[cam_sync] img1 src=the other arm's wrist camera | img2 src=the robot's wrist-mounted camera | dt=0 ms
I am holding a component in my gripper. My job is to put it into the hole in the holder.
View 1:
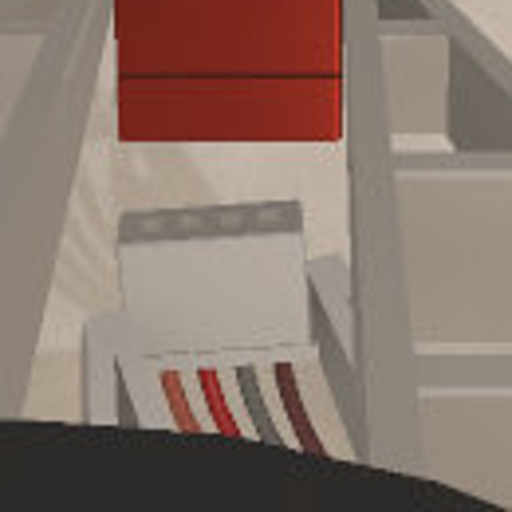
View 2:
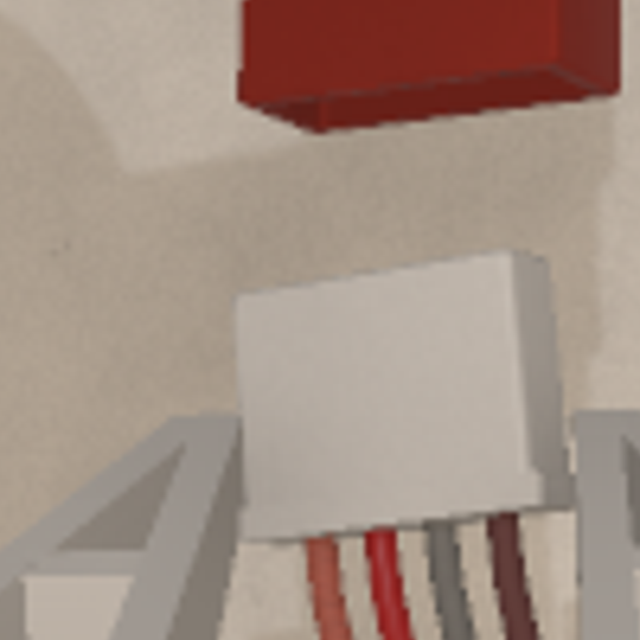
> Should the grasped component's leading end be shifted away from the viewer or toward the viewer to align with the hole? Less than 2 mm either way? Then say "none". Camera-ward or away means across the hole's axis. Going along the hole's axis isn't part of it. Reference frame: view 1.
none
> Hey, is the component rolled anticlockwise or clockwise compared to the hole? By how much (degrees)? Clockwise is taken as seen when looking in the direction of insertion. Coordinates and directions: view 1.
clockwise, 1 deg
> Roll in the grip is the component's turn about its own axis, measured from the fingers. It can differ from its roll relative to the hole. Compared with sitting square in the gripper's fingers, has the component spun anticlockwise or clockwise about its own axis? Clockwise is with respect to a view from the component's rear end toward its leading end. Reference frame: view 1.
anticlockwise
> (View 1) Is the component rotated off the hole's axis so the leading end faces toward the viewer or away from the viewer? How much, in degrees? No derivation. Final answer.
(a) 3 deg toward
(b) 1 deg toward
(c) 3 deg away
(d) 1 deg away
a
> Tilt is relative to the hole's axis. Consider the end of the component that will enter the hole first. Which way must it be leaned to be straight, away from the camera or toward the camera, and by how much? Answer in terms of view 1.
Away from the camera, 3°
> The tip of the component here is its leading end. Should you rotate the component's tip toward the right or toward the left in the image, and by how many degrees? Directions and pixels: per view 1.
Toward the right, 4°
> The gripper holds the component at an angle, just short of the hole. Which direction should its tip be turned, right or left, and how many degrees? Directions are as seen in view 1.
Right, 4 degrees
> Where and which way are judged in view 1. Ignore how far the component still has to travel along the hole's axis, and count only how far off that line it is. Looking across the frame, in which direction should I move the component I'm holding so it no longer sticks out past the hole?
To the right.
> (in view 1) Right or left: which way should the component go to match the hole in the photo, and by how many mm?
Right, 2 mm
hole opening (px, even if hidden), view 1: (231, 121)
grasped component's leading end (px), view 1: (209, 221)
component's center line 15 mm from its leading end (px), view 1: (221, 340)
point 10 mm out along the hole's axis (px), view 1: (232, 207)
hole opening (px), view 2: (428, 101)
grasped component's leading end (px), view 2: (389, 276)
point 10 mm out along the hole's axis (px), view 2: (428, 255)
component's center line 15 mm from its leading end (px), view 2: (408, 516)
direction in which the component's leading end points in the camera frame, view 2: [-0.09, -0.96, 0.25]
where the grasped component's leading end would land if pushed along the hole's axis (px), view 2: (389, 103)
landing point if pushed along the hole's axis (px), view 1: (208, 124)
